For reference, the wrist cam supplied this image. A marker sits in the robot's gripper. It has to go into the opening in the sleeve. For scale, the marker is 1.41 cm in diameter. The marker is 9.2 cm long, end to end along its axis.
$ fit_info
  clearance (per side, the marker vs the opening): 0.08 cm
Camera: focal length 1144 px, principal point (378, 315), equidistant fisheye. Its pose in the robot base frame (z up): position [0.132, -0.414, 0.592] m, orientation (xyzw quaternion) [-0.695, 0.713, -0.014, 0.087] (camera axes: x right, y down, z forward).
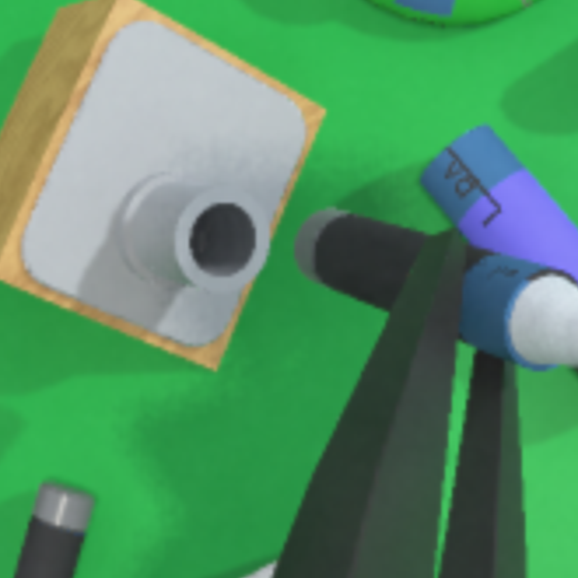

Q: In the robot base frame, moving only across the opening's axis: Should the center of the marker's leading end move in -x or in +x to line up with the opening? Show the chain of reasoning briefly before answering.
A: Move down in the image ≈ 2.7 mm, along [-0.96, 0.23, -0.16]
Move away from the camera ≈ -3.2 mm, along [-0.06, -0.73, -0.68]
x: 2.7 × -0.96 + -3.2 × -0.06 = -2.4 mm
Answer: -x
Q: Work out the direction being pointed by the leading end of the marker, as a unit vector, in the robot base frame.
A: [0.33, 0.55, -0.76]
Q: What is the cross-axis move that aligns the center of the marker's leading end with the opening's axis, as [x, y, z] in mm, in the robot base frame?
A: [-2.4, 3.0, 1.8]
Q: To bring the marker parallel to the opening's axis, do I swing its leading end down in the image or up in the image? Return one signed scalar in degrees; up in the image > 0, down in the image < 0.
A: -4
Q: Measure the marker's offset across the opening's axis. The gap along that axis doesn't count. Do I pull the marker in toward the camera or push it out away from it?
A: Pull it in toward the camera, 3.2 mm.
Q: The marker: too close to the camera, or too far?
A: Too far
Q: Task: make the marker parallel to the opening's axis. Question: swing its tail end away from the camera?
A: yes
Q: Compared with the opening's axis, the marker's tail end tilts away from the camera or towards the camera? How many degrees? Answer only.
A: towards, 5 degrees
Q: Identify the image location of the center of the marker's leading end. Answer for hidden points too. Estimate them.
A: (326, 246)
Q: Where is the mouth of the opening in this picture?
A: (223, 240)
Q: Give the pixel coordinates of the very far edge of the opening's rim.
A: (255, 246)
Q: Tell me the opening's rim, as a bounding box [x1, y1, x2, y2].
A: [189, 202, 256, 277]
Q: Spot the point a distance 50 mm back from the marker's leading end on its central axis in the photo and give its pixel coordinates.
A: (476, 296)
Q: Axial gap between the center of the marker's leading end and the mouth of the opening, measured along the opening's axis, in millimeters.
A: 34.5 mm
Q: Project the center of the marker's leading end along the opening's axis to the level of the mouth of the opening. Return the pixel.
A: (239, 229)
